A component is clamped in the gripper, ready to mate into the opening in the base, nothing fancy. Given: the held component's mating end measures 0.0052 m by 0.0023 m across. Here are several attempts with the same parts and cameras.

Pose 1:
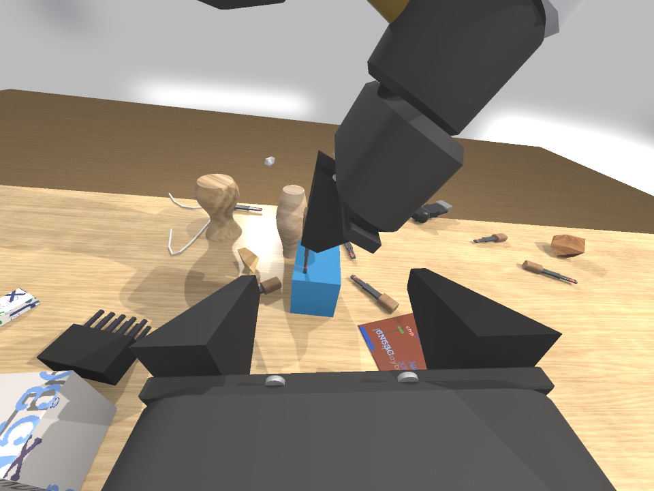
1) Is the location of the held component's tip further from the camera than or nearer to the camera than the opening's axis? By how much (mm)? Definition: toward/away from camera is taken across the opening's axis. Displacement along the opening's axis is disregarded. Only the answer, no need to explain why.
0 mm

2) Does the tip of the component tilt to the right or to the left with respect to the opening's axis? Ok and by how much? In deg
0°

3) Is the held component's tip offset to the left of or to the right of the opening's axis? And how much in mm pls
0 mm

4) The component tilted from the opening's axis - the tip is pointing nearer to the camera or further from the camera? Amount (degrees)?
0°
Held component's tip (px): (305, 269)
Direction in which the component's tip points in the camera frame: [-0.11, 0.77, 0.63]

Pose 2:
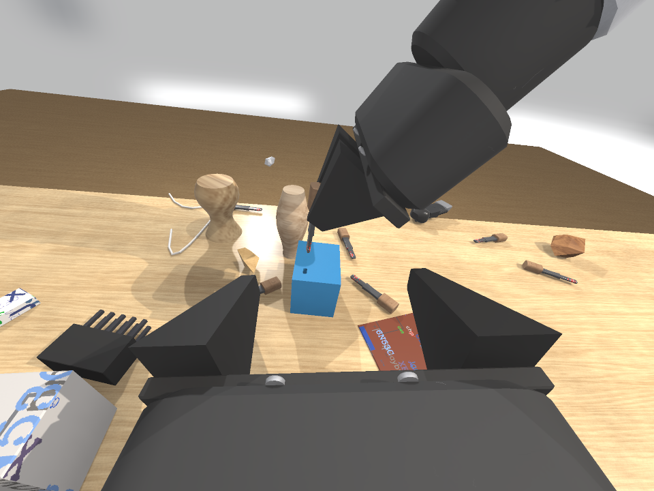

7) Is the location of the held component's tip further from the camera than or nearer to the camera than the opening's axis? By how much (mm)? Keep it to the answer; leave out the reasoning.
Further, 2 mm

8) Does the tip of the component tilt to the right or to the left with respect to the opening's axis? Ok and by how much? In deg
Left, 3°

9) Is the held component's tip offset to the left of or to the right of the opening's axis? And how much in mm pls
Right, 1 mm

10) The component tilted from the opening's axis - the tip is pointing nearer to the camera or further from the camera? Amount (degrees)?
Nearer, 2°
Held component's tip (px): (307, 251)
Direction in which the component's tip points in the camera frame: [-0.15, 0.78, 0.61]

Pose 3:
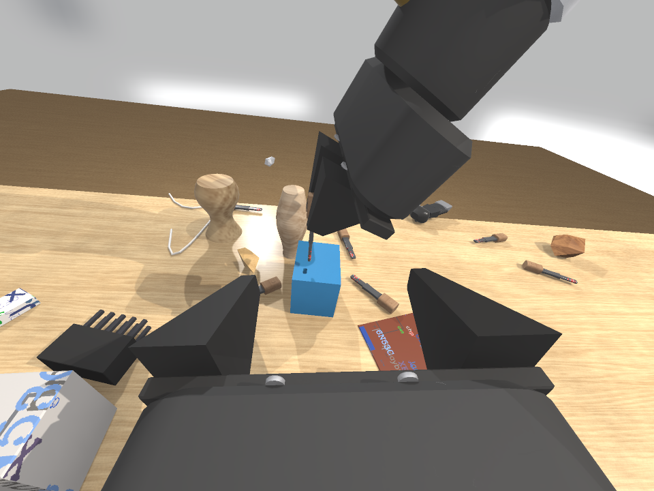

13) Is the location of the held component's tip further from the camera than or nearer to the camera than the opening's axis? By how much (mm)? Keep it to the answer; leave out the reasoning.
Further, 3 mm

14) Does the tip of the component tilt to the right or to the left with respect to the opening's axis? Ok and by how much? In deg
Right, 1°

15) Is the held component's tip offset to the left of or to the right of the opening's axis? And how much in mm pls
Right, 2 mm

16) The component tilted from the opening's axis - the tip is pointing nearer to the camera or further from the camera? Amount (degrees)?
Nearer, 11°
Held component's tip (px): (309, 260)
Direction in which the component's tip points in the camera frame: [-0.09, 0.88, 0.47]

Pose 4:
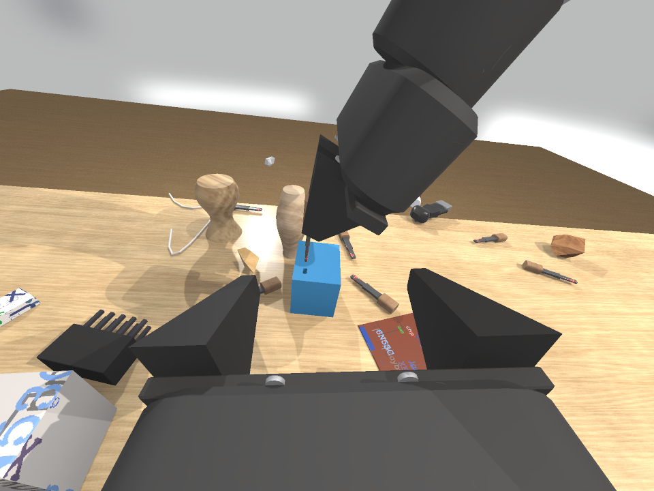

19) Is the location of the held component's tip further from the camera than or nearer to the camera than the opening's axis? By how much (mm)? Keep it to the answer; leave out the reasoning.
0 mm

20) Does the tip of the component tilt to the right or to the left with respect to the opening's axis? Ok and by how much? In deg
0°

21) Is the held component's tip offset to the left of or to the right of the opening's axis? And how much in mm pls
0 mm

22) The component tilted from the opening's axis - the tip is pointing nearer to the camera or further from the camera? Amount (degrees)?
0°
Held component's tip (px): (306, 260)
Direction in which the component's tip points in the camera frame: [-0.11, 0.77, 0.63]

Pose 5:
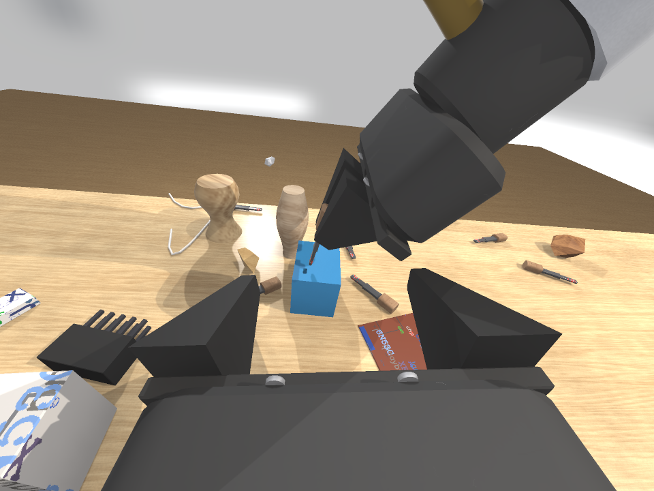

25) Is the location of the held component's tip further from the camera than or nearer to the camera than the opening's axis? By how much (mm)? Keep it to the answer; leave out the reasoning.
Further, 3 mm

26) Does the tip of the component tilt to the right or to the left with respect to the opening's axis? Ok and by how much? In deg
Left, 9°

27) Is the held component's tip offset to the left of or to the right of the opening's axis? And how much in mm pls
Right, 3 mm

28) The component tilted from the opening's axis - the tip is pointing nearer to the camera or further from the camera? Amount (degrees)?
Further, 2°
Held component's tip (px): (310, 263)
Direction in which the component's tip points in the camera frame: [-0.25, 0.72, 0.64]

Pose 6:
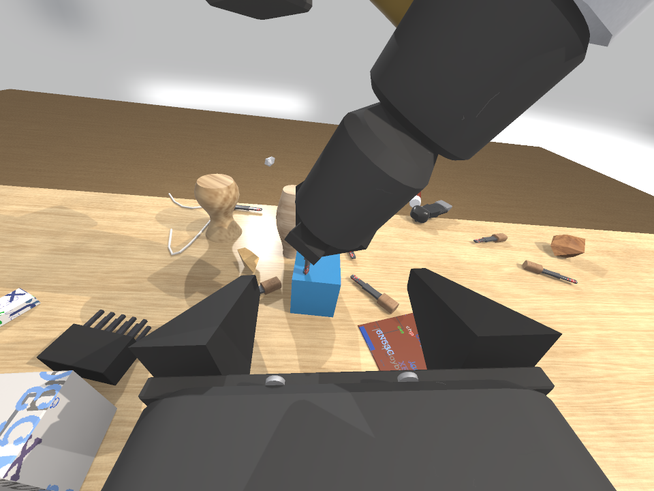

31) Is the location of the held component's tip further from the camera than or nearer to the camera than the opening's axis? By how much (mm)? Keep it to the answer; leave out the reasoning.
Nearer, 3 mm

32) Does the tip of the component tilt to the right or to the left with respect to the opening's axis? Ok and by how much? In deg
0°

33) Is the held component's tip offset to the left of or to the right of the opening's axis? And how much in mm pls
Right, 1 mm

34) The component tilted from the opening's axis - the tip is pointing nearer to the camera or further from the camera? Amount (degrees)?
0°
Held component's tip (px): (306, 273)
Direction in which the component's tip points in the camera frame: [-0.11, 0.77, 0.63]

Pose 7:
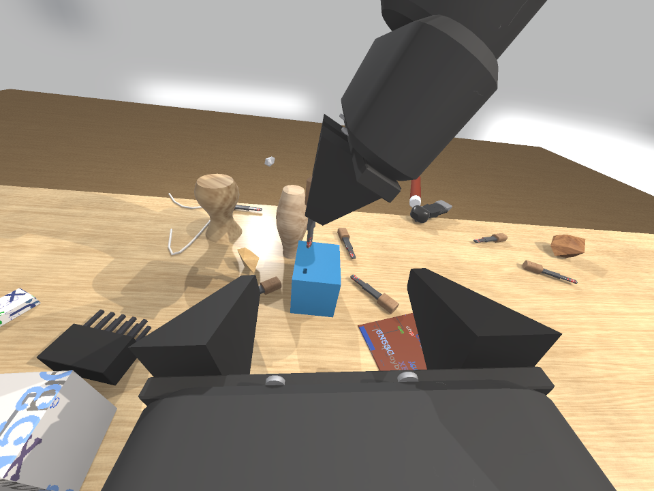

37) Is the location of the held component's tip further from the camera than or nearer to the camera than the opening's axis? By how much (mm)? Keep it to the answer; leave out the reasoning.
Further, 2 mm

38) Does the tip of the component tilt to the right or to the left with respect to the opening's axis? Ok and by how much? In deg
0°

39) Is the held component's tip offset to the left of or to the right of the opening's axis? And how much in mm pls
Right, 1 mm

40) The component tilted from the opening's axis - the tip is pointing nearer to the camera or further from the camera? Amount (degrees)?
0°
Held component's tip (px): (308, 246)
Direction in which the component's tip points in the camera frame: [-0.11, 0.77, 0.63]

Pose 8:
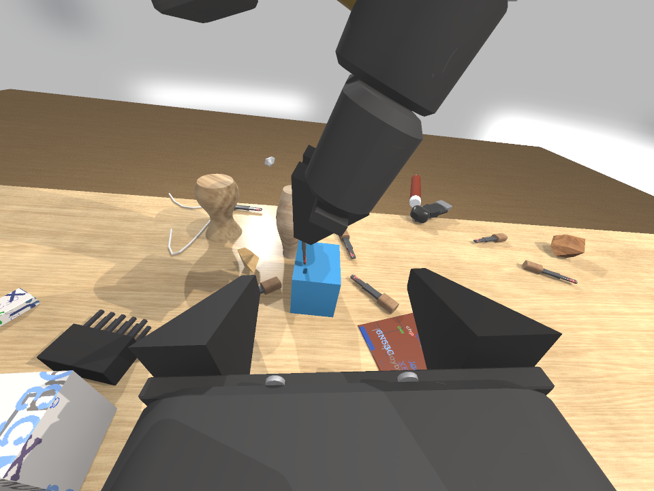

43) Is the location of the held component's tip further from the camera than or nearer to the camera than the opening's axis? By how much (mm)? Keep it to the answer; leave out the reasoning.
Further, 6 mm

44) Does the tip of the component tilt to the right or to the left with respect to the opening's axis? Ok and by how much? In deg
Right, 6°

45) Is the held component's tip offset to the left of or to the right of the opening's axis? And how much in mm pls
Left, 1 mm

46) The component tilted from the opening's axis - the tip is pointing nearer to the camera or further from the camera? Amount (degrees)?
Nearer, 1°
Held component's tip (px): (304, 262)
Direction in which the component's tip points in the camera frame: [0.00, 0.78, 0.62]
